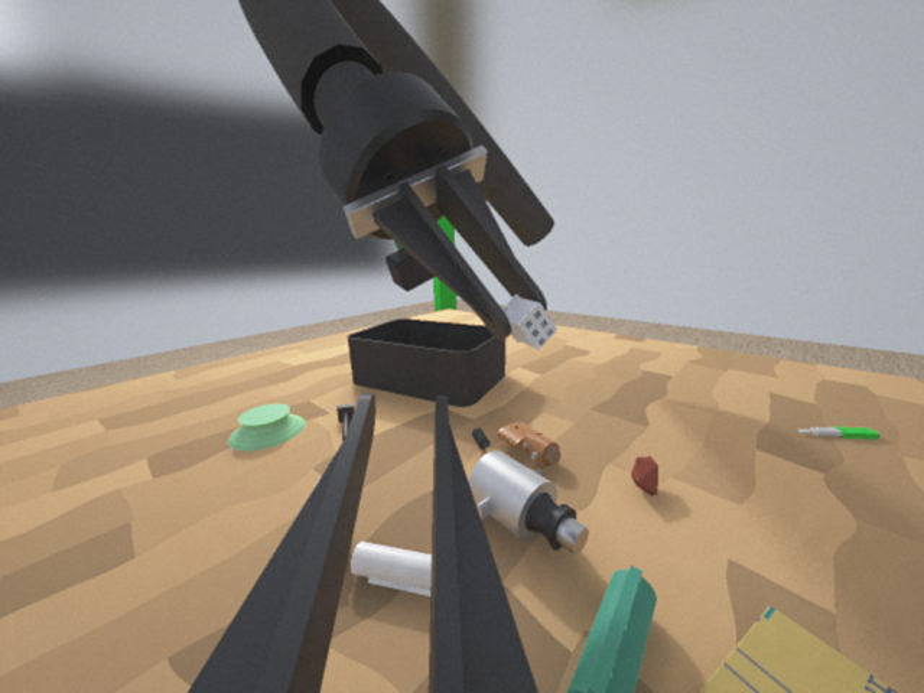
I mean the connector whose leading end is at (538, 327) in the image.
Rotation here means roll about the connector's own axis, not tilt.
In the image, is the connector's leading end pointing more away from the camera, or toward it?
Toward

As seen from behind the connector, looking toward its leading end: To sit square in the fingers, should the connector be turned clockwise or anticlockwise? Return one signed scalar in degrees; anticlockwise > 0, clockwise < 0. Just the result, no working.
+16
